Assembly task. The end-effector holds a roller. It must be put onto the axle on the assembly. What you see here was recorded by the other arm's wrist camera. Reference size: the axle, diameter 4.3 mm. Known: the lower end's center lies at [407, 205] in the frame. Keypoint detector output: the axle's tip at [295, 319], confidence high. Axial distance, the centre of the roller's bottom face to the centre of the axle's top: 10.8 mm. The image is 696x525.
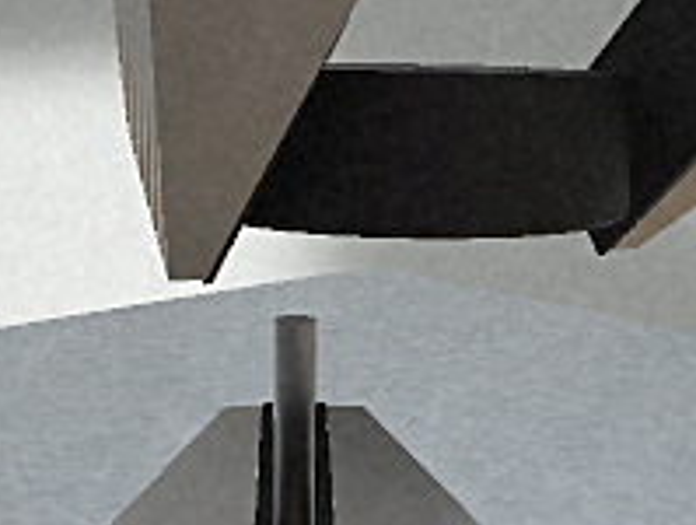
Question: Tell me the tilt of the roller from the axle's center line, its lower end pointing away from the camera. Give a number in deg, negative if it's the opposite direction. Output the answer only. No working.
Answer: 0
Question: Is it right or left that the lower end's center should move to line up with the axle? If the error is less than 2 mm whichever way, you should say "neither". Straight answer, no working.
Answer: Left
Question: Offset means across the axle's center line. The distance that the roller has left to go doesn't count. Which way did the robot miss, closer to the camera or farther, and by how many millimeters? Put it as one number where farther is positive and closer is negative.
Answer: +7.0 mm
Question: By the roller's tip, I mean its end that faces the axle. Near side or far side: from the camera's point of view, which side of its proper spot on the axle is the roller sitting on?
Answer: Far side
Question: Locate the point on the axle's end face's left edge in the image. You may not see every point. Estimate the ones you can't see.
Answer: [274, 319]
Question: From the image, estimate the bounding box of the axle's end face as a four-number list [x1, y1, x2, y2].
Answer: [274, 315, 317, 324]
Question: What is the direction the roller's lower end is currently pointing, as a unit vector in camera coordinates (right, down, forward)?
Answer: [0.00, 0.96, 0.28]
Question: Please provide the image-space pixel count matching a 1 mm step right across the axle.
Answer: 10.0
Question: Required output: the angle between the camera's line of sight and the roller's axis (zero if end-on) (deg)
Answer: 83°
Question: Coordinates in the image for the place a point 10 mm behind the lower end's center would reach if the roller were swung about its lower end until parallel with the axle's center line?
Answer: [409, 109]
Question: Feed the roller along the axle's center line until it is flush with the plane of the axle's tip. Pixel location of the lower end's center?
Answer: [404, 306]
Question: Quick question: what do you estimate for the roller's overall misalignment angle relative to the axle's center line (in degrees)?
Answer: 0°
